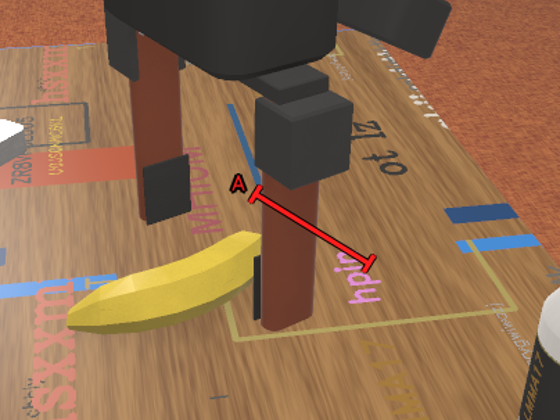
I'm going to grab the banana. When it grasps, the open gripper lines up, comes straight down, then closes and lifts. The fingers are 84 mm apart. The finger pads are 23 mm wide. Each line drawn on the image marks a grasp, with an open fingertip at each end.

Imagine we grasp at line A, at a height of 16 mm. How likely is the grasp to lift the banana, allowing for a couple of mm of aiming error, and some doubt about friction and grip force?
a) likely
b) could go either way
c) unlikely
c
